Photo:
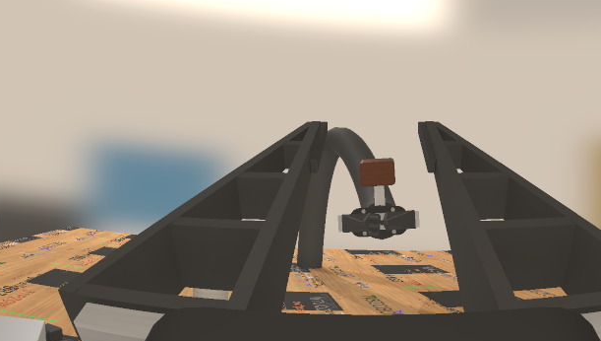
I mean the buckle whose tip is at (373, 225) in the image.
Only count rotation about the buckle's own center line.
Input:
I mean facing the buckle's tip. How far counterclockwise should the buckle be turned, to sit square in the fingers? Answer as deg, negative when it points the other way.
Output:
+6
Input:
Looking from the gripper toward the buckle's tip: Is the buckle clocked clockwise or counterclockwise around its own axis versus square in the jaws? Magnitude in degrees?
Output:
6 degrees counterclockwise
